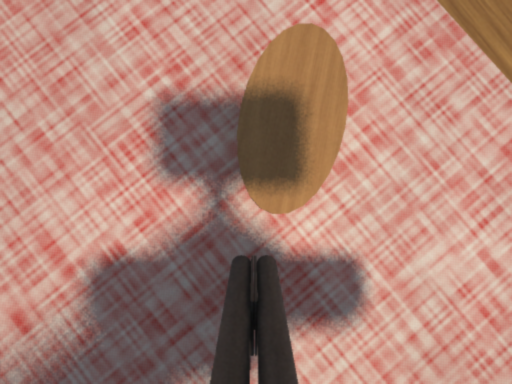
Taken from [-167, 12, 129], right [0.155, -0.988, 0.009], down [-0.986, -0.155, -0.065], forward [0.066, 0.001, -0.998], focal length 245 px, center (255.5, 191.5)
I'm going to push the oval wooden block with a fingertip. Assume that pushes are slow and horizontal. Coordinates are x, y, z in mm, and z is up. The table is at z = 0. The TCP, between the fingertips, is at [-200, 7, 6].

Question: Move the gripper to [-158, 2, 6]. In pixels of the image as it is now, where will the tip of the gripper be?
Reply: [276, 194]

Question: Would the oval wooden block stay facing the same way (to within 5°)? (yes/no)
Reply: yes

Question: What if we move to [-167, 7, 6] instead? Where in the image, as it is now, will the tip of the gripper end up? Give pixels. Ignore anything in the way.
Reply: [264, 210]

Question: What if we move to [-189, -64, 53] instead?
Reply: [489, 318]
